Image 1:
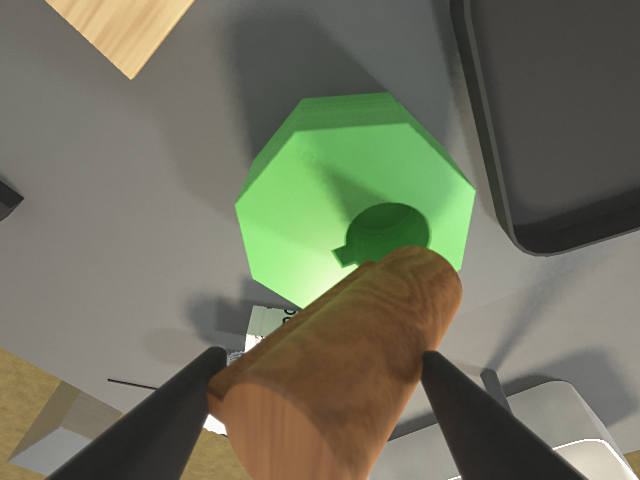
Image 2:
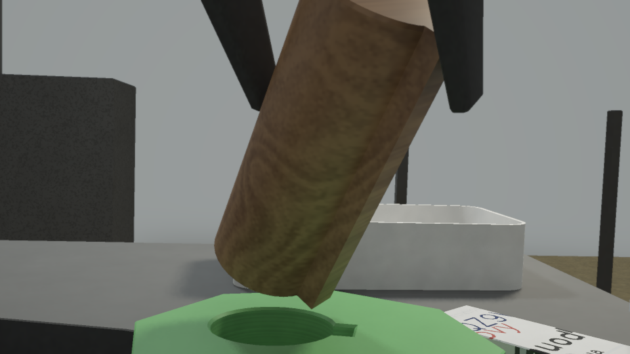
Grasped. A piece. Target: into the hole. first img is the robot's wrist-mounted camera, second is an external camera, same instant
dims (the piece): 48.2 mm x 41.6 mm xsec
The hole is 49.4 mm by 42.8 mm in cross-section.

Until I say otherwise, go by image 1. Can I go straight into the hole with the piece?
No. Swing the piece's rear end 26° right and 25° away from the camera, pivoting on its tip. Turn it 27° counterclockwise, as seen from its rear end. Move the piece 8.4 mm left and 16.3 mm toward the camera. Then push it straight in.
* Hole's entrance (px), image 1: (387, 240)
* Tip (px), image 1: (417, 285)
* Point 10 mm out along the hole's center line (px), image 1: (390, 251)
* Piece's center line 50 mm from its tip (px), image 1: (373, 338)
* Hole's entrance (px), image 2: (272, 324)
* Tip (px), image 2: (267, 256)
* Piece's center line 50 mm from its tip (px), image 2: (313, 149)
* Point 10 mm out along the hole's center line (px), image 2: (273, 295)
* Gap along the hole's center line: 20.1 mm
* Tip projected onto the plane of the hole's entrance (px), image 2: (266, 309)
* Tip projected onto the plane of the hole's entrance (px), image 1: (410, 259)
